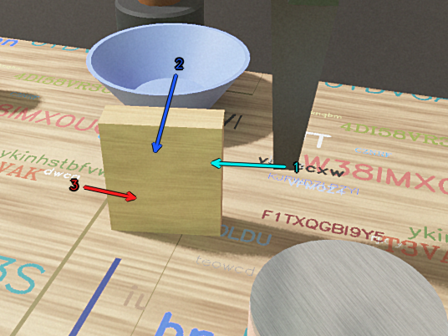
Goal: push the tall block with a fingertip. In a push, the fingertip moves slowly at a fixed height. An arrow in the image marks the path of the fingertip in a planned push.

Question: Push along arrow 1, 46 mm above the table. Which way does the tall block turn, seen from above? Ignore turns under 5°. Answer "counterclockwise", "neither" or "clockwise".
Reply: neither
